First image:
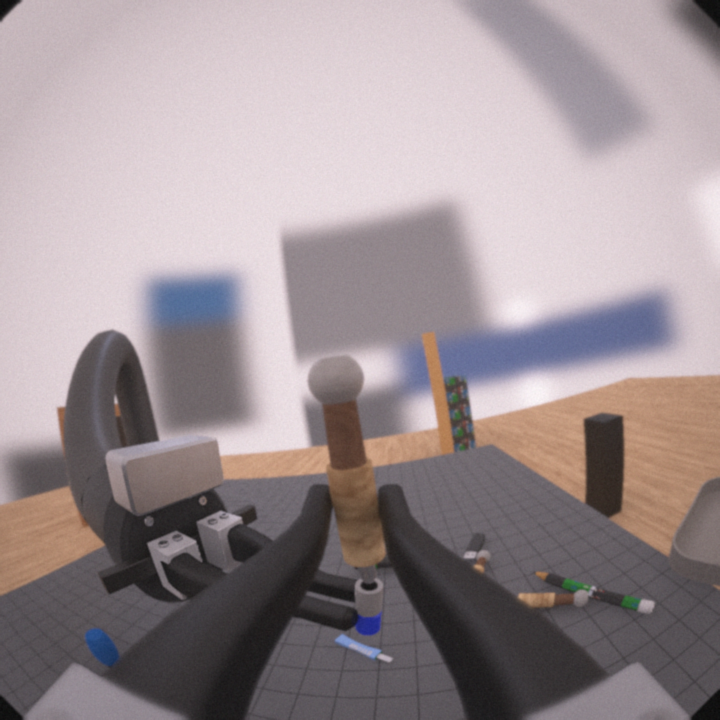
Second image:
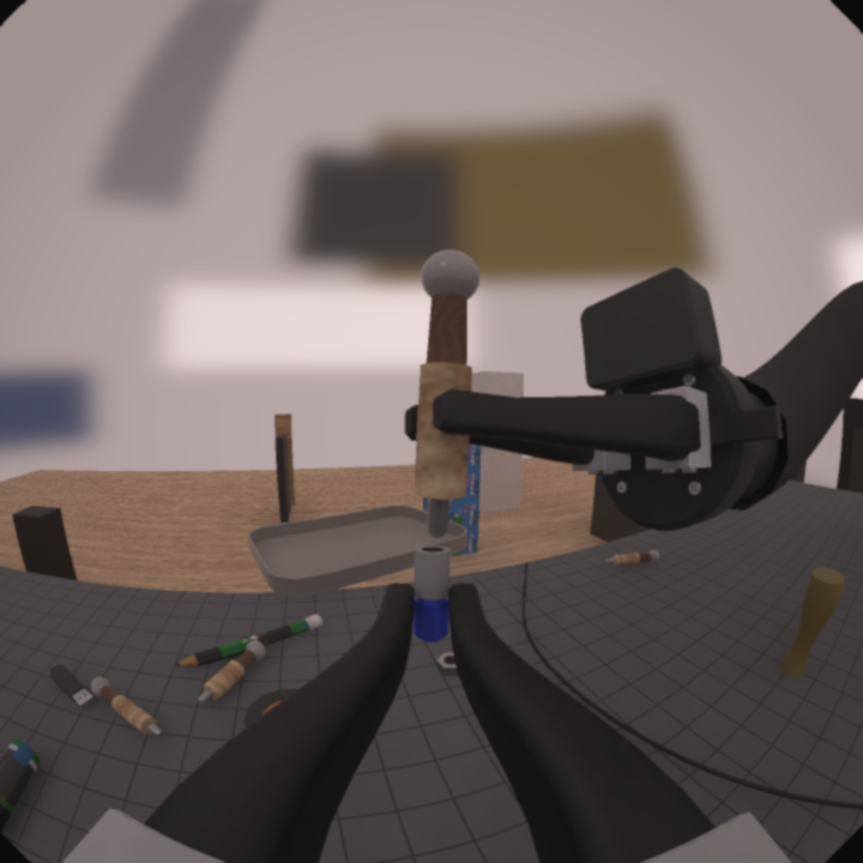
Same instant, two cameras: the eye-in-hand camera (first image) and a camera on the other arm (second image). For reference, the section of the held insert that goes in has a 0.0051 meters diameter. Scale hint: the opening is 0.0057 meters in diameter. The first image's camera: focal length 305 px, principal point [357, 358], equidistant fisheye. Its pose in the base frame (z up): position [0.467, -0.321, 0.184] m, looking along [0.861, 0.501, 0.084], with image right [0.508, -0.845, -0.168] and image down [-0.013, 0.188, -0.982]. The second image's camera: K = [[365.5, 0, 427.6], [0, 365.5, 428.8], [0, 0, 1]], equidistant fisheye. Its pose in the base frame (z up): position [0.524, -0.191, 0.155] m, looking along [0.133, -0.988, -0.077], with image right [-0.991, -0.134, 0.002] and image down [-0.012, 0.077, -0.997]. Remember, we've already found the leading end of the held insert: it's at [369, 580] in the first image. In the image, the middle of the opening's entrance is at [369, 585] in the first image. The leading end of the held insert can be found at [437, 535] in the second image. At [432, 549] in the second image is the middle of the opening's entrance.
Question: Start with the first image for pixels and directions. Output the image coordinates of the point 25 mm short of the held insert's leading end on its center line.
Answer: [357, 514]
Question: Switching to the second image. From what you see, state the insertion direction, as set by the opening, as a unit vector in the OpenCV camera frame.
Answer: [-0.02, 0.99, -0.11]
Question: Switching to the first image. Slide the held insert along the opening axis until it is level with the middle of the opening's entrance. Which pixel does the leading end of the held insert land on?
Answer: [369, 587]
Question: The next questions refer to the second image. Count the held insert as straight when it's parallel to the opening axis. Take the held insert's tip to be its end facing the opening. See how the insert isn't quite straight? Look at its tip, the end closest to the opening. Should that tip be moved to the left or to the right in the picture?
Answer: Right
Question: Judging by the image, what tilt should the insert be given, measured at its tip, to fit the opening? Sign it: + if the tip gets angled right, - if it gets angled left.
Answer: 2.2°
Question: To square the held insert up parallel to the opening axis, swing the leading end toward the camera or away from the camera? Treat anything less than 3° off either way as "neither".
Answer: toward
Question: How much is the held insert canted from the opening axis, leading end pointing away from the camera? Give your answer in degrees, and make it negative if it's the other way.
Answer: 8.1
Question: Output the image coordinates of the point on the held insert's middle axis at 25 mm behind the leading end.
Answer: [443, 432]
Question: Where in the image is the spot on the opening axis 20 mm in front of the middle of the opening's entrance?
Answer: [434, 467]
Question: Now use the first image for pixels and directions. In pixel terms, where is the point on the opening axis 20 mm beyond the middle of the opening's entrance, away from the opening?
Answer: [370, 536]
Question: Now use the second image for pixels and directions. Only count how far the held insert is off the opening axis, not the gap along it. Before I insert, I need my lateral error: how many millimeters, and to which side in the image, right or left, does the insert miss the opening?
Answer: 1.1 mm, right
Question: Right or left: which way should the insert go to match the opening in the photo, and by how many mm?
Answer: Left, 1.1 mm
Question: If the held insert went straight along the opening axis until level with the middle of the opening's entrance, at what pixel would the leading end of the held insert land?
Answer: [436, 549]
